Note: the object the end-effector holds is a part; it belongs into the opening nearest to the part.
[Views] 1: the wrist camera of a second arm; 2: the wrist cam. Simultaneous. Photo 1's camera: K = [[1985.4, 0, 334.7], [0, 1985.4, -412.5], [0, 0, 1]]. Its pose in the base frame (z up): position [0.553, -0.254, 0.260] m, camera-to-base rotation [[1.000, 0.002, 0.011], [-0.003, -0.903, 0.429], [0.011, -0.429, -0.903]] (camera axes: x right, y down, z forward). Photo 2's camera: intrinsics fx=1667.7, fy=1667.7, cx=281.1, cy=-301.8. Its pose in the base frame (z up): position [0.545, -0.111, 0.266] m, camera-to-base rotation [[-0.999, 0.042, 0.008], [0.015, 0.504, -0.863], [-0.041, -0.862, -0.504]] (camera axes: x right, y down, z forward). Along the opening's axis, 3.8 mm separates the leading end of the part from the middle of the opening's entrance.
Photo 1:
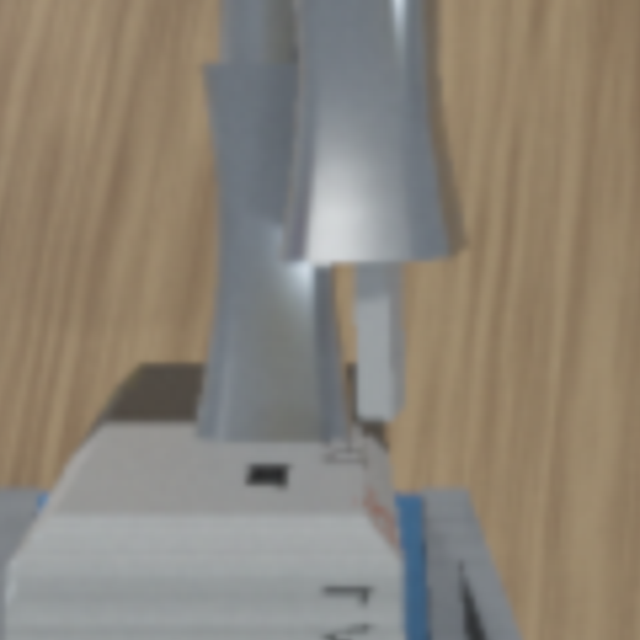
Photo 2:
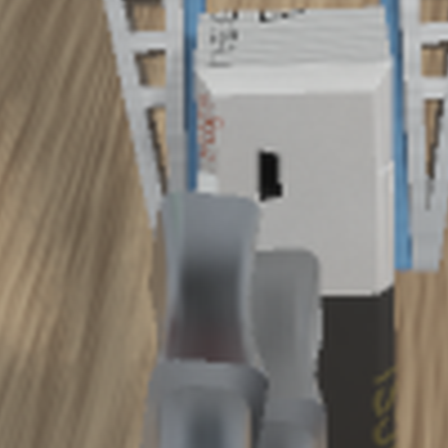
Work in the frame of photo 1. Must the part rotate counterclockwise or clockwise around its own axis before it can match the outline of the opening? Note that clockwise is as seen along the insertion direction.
counterclockwise

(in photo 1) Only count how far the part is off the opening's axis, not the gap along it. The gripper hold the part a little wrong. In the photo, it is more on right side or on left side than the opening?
Right side

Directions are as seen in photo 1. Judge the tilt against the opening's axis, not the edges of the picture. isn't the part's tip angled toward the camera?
yes

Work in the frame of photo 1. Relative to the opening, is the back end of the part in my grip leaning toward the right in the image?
No

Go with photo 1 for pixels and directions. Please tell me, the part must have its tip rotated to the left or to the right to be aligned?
To the left.

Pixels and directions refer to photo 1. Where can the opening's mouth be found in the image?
(267, 474)

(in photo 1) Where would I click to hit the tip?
(382, 413)

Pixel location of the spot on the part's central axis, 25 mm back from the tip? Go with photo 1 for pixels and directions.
(369, 18)

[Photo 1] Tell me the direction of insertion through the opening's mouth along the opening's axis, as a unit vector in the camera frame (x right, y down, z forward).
[0.00, 0.98, -0.21]

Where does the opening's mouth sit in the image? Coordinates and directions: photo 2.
(269, 175)

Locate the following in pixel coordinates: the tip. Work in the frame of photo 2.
(204, 194)

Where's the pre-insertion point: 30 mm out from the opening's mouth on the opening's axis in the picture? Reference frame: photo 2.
(268, 346)

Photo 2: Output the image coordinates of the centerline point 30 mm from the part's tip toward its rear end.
(202, 384)

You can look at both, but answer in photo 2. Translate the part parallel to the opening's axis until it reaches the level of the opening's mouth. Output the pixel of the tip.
(206, 175)

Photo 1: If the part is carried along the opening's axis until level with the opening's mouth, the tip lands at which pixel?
(382, 475)

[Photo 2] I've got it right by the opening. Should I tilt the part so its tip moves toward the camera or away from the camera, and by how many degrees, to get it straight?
Tip away from the camera, 2.7°

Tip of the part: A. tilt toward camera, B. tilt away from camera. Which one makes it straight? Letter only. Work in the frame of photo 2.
B
